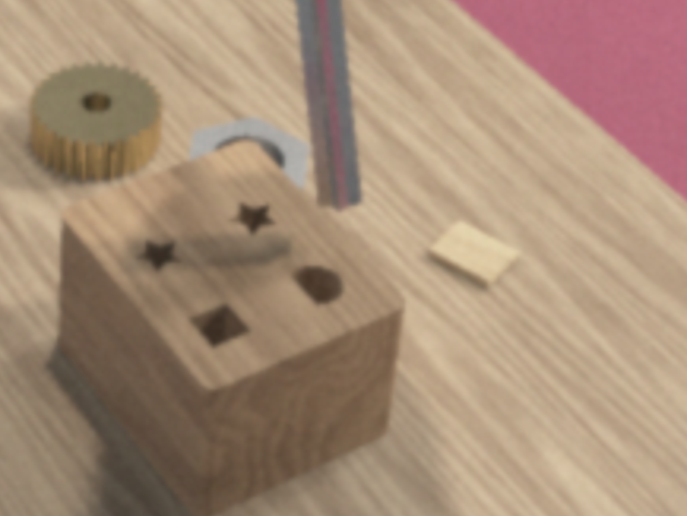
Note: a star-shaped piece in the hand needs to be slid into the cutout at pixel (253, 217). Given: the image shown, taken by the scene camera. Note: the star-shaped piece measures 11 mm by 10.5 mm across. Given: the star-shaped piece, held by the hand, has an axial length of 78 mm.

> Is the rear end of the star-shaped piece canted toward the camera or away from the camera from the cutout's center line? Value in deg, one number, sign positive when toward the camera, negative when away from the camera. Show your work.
If it were straight, the star-shaped piece would be seen about 49° from end-on
It's seen about 63° from end-on
Its rear end leans 63 - 49 = 14° away from the camera, so its tip points toward the camera
Final answer: -14

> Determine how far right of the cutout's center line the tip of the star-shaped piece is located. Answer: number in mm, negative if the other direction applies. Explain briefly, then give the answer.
Tip at [340, 202], cutout at [253, 217]
Gap along the axis ≈ 10.7 mm
Pushed straight in, it lands at [336, 235]
Its miss has a component of 84.8 px right
Scale that way ≈ 4.06 px/mm
Offset = 84.8 / 4.06 = 20.9 mm
Final answer: +20.9

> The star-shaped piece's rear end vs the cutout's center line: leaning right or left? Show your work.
Tip at [340, 202]
50 mm back along its center line: [320, 12]
If it were straight, that would be at [359, 38]
The difference has a component of 40.9 px left
At about 4.27 px/mm, that's 40.9 / 4.27 = 9.6 mm
Its rear end leans asin(9.6 / 50) = 11° that way, so its tip points right
Final answer: left

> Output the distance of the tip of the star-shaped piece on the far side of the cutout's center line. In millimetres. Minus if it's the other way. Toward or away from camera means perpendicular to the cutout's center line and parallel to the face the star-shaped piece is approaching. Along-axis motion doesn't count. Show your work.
Tip at [340, 202], cutout at [253, 217]
Gap along the axis ≈ 10.7 mm
Pushed straight in, it lands at [336, 235]
Its miss has a component of 9.0 px toward the camera
Scale that way ≈ 2.73 px/mm
Offset = 9.0 / 2.73 = 3.3 mm
Final answer: -3.3
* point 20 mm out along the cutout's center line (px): [258, 154]
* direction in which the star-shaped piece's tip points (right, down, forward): [0.11, 0.95, 0.29]
